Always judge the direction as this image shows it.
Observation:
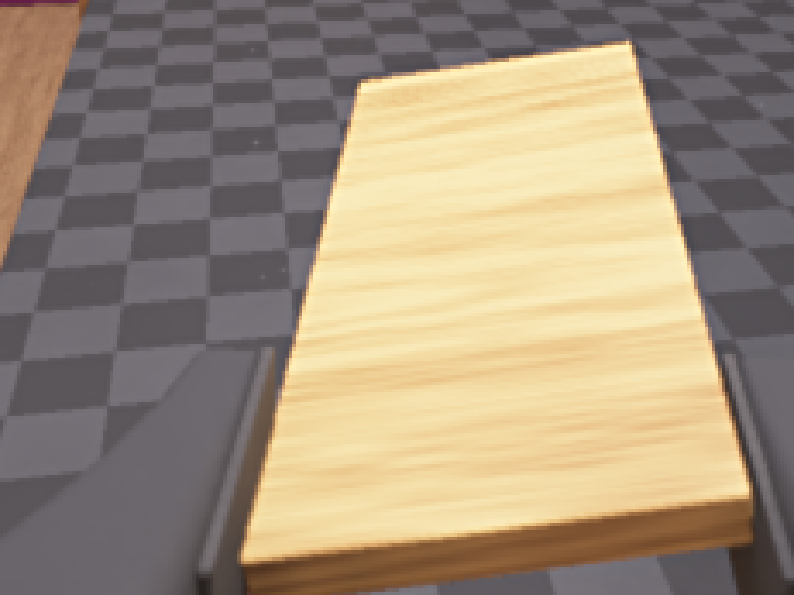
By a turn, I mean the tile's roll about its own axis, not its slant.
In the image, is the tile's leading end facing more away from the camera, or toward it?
away
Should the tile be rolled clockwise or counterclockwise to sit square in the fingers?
clockwise
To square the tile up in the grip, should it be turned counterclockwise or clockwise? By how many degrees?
clockwise, 10°
